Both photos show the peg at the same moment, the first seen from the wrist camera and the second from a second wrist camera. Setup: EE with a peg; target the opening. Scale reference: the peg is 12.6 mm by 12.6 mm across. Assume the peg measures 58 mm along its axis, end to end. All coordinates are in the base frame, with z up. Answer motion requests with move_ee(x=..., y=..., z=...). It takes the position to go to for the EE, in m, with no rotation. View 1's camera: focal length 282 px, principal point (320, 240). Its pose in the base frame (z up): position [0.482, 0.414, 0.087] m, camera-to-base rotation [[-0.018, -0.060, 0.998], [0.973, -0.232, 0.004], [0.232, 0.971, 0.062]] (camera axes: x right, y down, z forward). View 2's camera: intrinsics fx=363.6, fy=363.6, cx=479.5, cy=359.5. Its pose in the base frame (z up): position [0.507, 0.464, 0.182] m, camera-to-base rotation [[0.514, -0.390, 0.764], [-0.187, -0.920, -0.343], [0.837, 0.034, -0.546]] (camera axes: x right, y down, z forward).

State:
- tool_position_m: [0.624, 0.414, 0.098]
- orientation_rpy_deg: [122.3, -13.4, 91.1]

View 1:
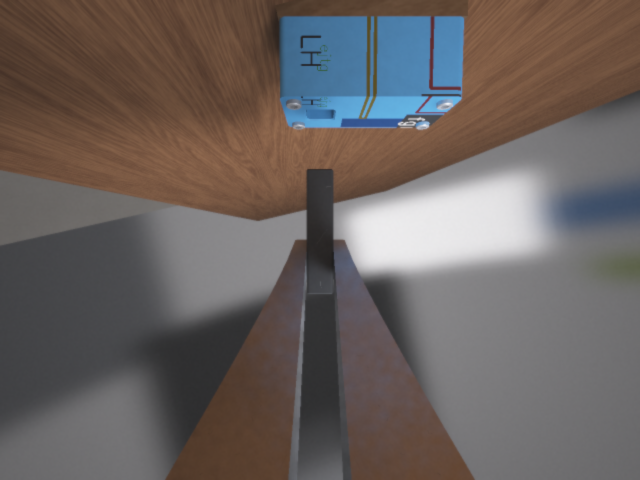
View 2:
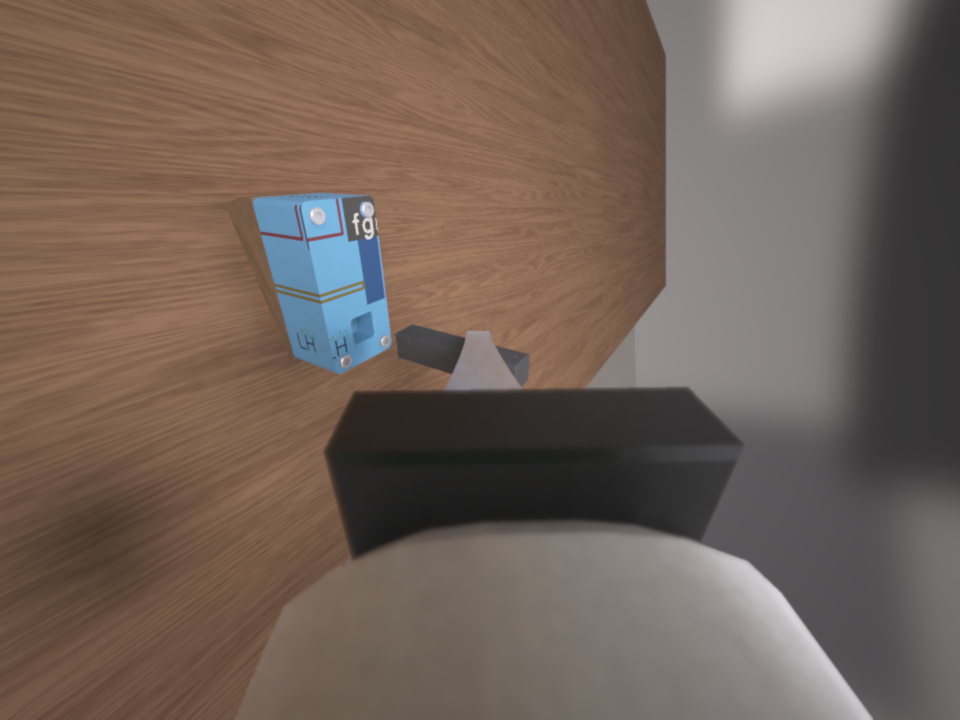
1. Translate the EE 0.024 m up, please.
move_ee(x=0.624, y=0.414, z=0.122)
